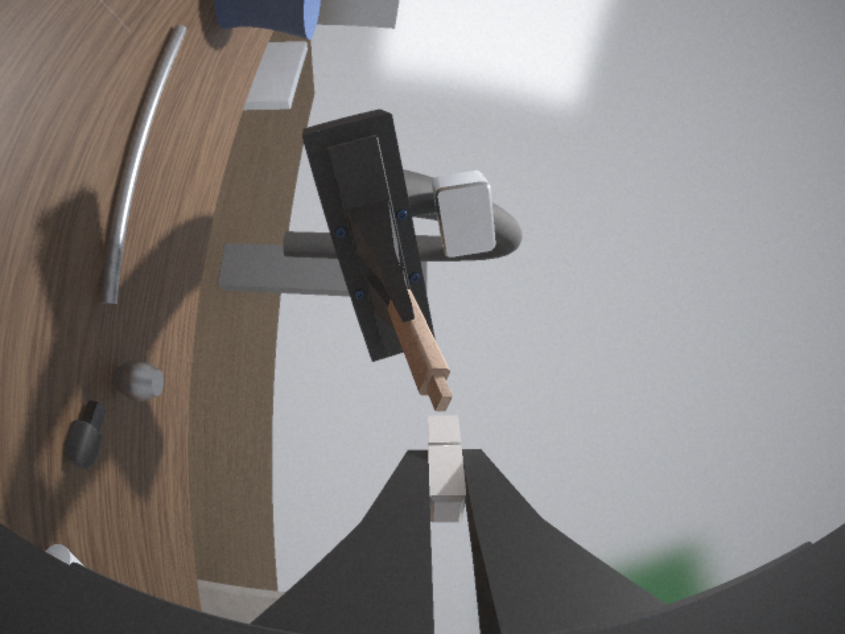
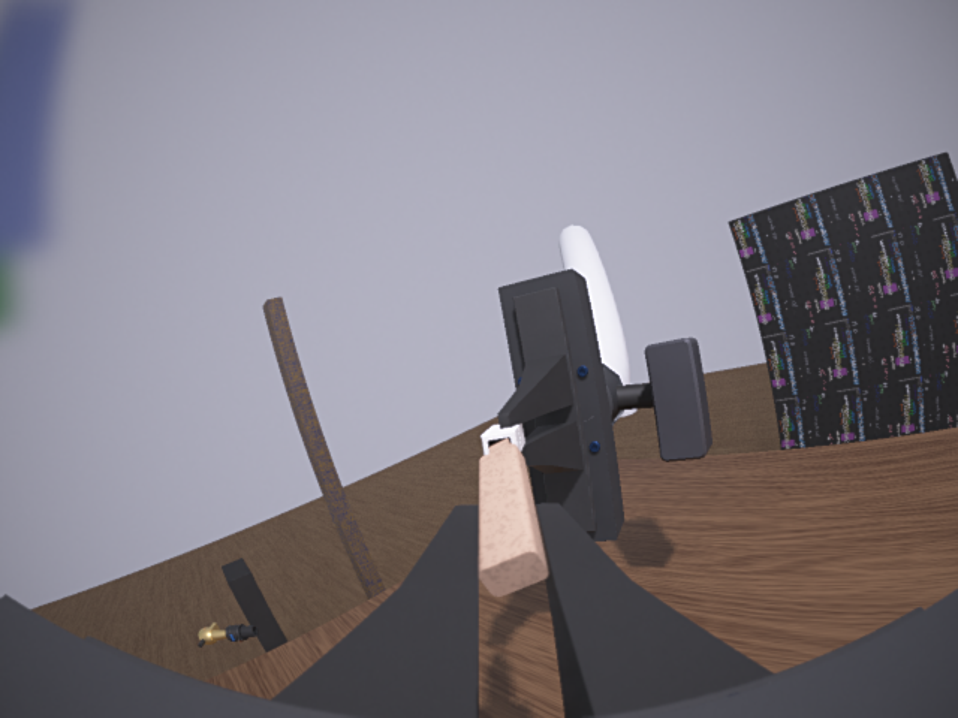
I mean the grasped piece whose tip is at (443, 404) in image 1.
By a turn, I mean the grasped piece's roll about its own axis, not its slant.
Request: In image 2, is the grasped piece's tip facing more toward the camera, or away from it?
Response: Away
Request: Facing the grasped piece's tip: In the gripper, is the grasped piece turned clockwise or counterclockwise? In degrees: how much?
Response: Clockwise, 28°
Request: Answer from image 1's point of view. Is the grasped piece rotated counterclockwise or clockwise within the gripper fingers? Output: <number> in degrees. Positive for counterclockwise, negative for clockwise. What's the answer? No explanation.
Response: -28
